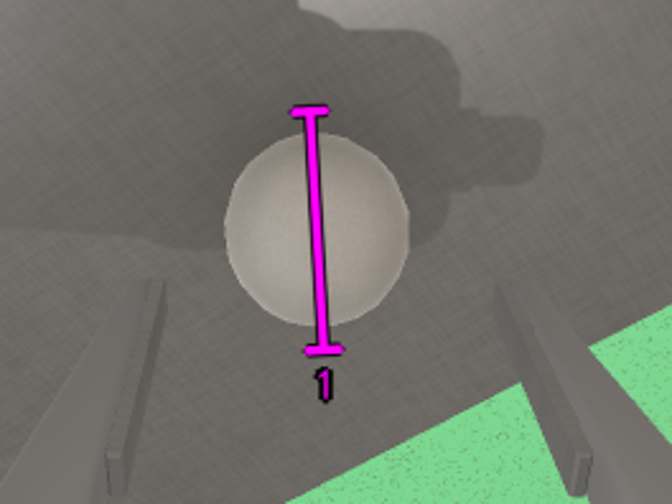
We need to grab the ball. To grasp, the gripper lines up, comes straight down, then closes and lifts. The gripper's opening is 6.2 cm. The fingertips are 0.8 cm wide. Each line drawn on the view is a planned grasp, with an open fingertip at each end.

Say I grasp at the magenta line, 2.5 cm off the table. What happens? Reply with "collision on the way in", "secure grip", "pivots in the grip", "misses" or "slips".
secure grip
